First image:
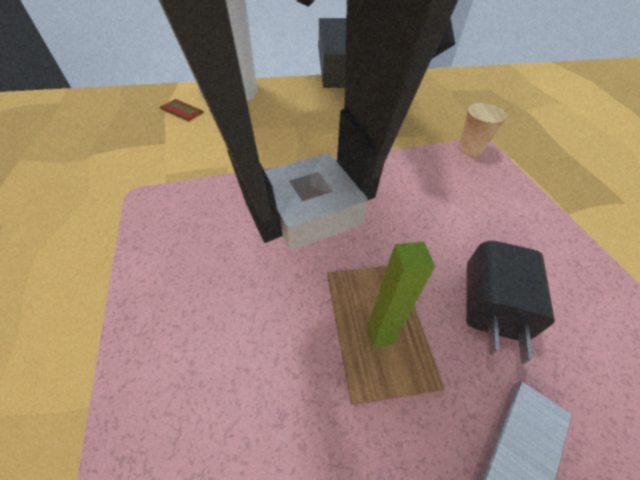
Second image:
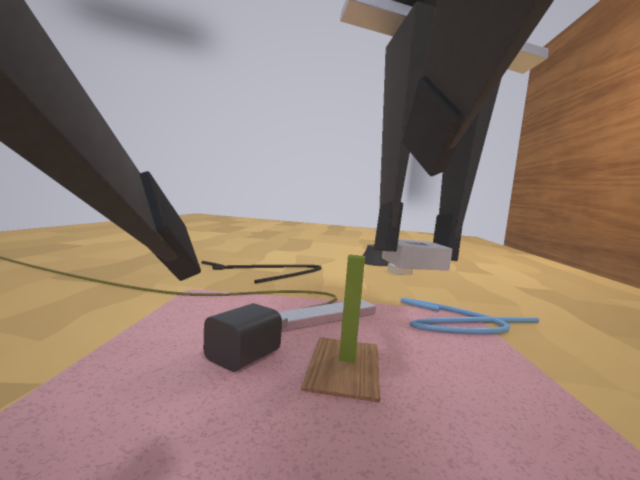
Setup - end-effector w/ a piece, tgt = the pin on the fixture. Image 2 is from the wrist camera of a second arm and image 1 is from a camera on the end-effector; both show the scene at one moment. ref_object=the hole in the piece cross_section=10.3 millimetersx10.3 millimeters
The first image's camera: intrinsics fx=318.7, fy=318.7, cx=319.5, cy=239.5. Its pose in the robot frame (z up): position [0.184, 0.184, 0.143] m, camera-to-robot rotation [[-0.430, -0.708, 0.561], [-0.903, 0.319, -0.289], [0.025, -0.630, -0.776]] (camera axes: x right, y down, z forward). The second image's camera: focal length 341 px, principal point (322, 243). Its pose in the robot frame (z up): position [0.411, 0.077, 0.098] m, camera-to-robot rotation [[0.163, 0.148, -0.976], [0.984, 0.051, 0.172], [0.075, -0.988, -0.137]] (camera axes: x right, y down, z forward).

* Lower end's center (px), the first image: (310, 210)
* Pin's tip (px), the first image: (414, 254)
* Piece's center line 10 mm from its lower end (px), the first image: (310, 187)
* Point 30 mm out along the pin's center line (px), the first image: (447, 178)
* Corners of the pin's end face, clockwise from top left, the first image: (394, 244), (424, 241), (435, 266), (404, 269)
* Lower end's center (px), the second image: (413, 263)
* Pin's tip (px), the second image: (356, 256)
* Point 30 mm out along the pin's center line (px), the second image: (361, 204)
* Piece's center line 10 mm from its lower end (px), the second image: (416, 244)
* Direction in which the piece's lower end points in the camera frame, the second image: [-0.08, 0.99, 0.14]
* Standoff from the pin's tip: 2 mm
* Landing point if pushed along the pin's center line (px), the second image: (413, 268)
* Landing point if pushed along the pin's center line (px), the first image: (310, 215)
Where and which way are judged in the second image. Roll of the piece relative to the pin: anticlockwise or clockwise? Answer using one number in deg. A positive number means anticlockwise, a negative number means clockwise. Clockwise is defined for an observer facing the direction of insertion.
18
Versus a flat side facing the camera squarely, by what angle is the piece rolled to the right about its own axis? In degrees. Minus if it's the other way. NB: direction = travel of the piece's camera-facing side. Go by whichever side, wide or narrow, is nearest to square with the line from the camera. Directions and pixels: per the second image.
26
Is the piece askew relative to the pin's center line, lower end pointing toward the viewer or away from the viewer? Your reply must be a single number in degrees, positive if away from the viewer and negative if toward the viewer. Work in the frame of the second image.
0
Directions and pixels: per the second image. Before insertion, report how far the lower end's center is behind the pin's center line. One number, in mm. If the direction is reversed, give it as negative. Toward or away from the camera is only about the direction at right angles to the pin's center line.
-19
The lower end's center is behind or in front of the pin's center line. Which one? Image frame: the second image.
In front
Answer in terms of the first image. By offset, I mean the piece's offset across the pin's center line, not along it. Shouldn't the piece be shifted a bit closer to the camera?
Yes
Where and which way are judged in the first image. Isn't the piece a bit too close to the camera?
No
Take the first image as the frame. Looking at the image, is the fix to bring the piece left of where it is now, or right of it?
The fix is to bring it right.
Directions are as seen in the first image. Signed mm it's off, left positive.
35 mm
